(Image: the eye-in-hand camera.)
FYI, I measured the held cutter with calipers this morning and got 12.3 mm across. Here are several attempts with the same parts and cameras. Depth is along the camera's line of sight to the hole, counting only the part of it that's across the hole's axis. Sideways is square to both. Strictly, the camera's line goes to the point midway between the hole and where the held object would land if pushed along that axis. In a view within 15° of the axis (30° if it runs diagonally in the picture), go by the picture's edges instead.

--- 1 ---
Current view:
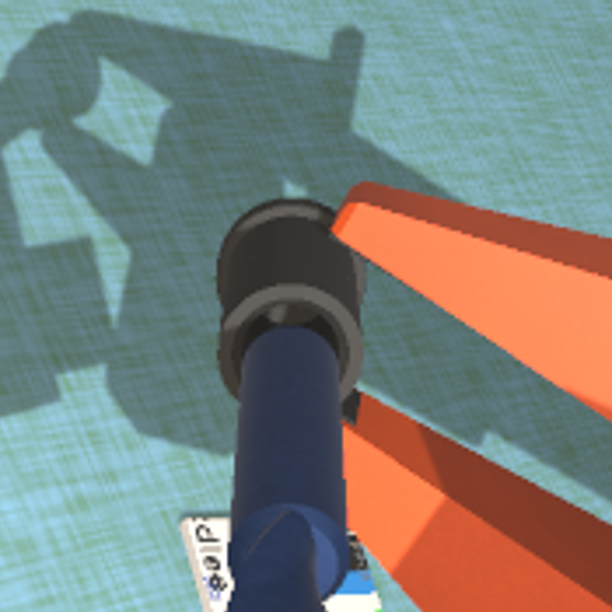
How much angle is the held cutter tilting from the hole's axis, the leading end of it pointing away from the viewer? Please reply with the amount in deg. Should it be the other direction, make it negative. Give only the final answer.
0
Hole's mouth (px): [290, 355]
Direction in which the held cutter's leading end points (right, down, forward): [0.03, -0.54, 0.84]

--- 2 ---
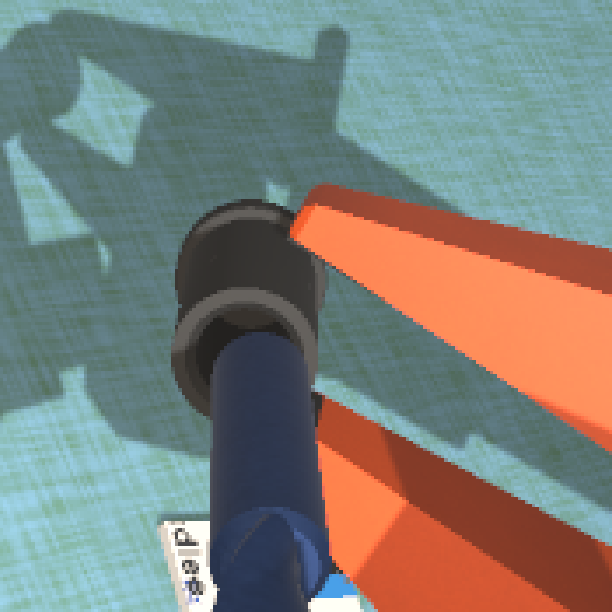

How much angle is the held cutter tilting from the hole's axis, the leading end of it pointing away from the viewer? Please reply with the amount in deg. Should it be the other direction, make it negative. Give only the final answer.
+1
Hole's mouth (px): [244, 359]
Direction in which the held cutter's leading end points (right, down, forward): [-0.01, -0.53, 0.85]

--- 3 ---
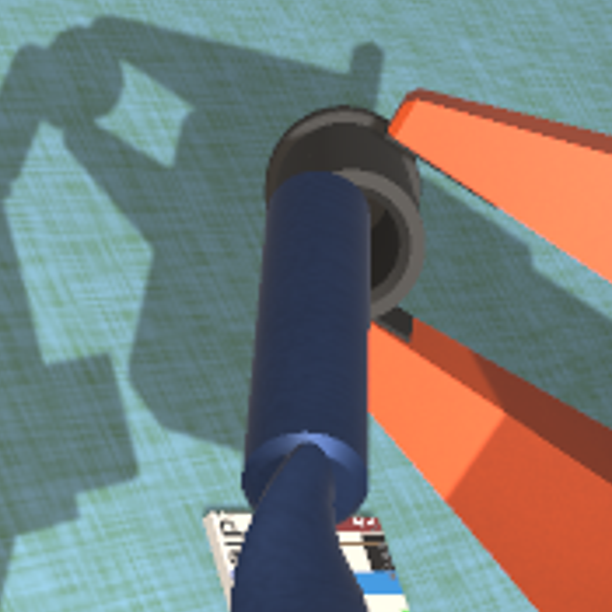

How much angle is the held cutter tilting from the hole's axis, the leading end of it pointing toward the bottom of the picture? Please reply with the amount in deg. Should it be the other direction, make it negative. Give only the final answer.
-16
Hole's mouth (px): [348, 248]
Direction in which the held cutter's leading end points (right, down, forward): [0.06, -0.73, 0.69]

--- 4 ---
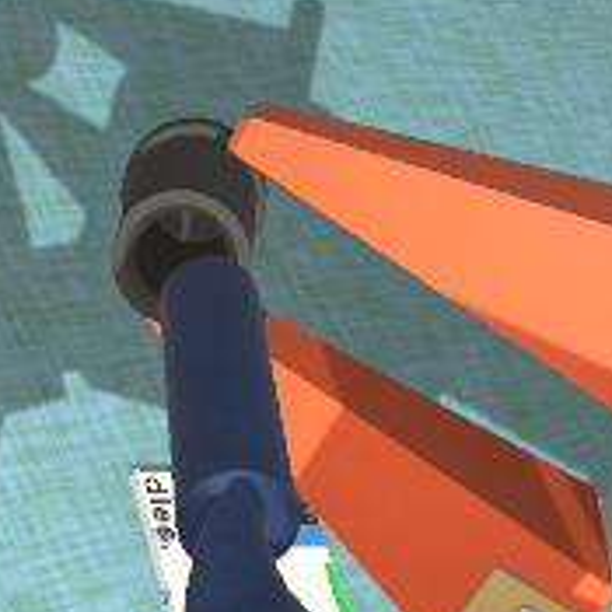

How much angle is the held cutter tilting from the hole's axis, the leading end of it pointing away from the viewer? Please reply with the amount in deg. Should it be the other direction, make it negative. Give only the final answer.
-5
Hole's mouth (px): [181, 261]
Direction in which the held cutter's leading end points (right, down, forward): [-0.07, -0.63, 0.77]

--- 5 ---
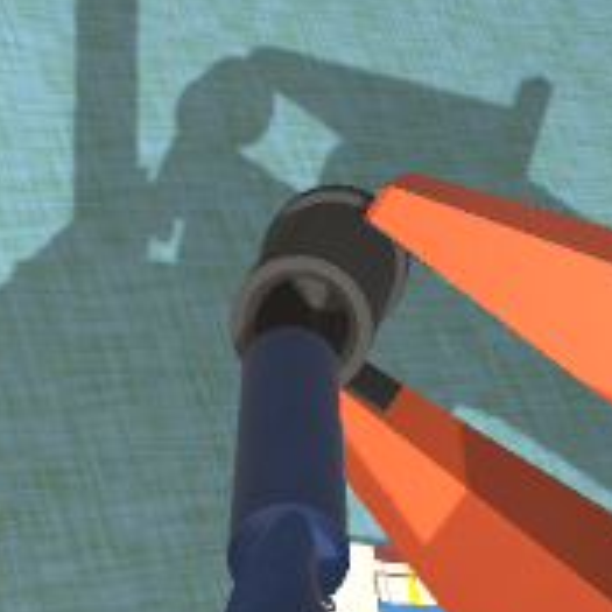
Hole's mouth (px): [300, 328]
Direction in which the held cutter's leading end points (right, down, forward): [0.03, -0.54, 0.84]

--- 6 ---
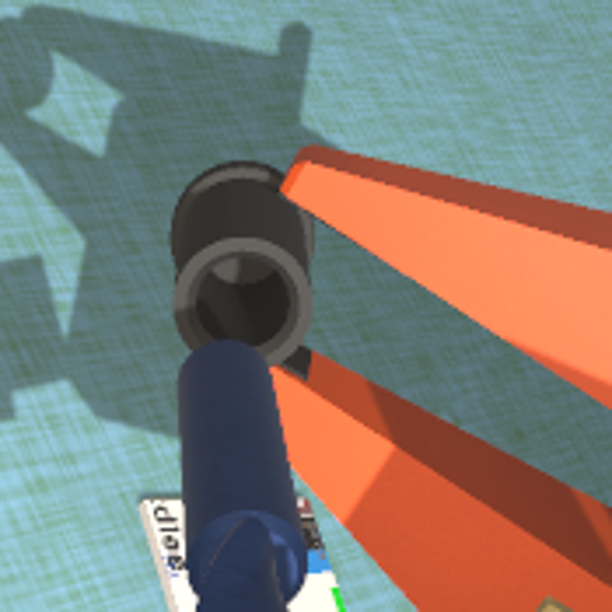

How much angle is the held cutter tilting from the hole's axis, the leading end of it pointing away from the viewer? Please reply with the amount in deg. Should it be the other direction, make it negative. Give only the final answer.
+1
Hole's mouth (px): [242, 306]
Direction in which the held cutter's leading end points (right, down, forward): [-0.05, -0.52, 0.85]

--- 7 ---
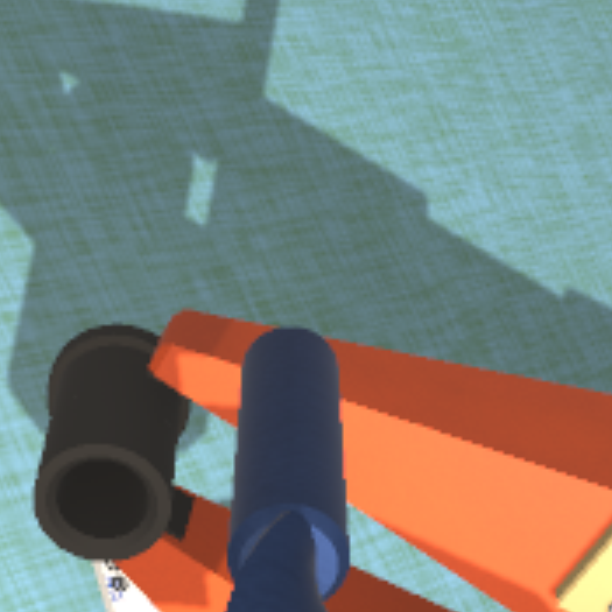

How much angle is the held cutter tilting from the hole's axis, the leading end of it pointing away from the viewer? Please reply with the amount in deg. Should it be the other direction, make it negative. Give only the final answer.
+5
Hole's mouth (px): [101, 504]
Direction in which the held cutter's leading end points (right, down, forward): [0.03, -0.54, 0.84]

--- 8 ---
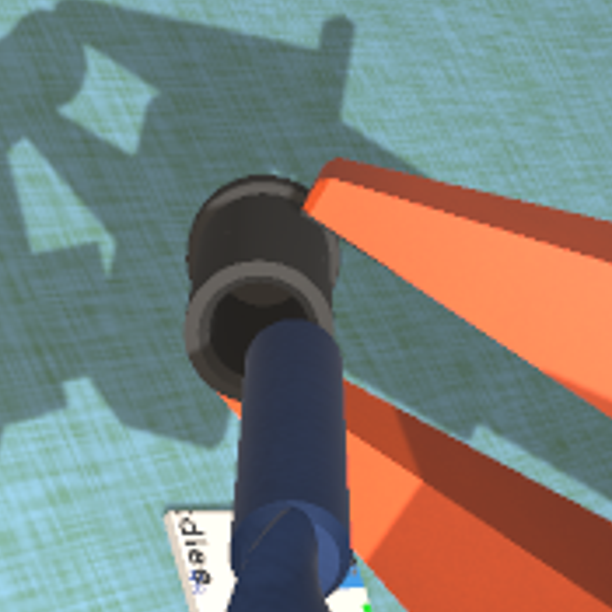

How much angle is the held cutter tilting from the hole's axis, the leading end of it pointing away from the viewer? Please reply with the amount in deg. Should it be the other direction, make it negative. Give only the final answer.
-1
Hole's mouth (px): [258, 335]
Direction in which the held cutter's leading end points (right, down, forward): [0.04, -0.55, 0.83]
